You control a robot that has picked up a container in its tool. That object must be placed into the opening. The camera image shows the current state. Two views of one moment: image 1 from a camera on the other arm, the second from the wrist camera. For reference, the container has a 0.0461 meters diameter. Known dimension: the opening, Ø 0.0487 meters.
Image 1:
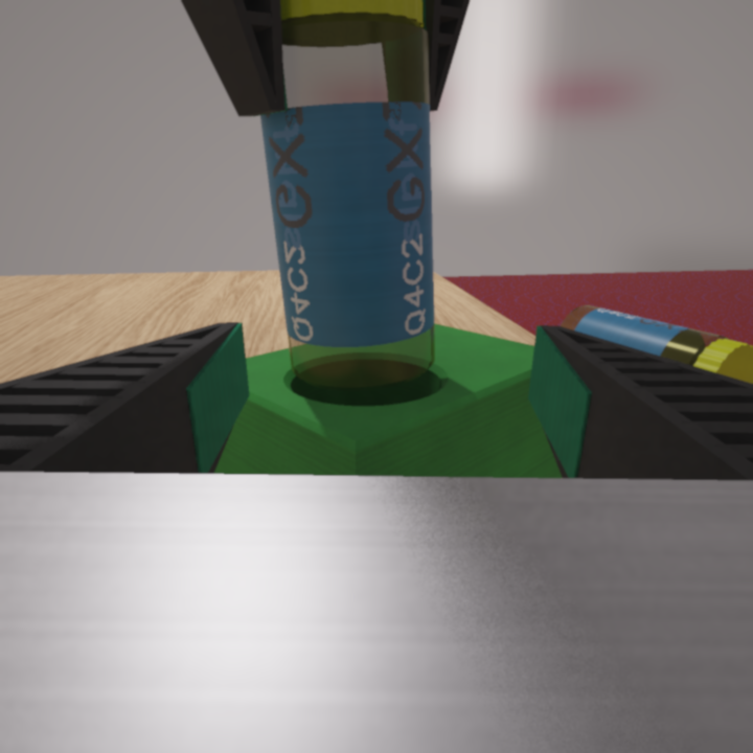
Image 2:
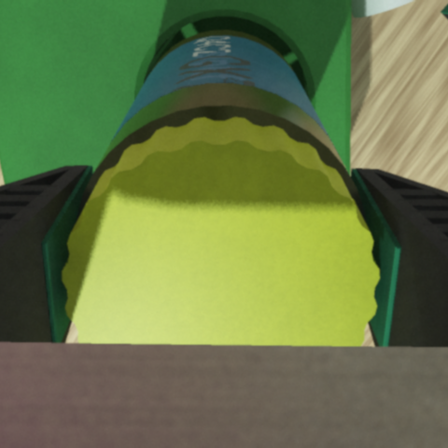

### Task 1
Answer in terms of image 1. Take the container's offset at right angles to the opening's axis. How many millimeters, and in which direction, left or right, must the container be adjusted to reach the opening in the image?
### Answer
0.8 mm, right
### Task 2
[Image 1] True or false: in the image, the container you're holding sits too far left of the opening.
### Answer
True
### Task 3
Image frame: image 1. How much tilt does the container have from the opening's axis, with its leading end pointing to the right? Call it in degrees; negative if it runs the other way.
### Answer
+3
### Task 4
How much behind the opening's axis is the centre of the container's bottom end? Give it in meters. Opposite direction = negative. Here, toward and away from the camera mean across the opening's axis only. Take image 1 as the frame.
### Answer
+0.0014
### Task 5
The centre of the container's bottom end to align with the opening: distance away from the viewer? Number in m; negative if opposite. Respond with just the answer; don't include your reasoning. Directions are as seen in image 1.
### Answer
-0.0014
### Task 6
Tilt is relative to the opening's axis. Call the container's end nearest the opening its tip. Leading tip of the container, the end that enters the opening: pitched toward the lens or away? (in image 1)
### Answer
Away
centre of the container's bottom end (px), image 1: (363, 365)
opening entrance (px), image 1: (366, 375)
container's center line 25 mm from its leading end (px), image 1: (358, 289)
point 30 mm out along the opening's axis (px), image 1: (365, 282)
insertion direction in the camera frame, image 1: [0.00, 0.95, 0.32]
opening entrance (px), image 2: (224, 104)
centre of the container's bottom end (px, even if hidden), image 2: (222, 112)
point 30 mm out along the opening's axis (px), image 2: (215, 131)
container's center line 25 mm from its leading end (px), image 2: (222, 135)
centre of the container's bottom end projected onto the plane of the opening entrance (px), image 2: (223, 109)
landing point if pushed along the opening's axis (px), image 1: (363, 374)
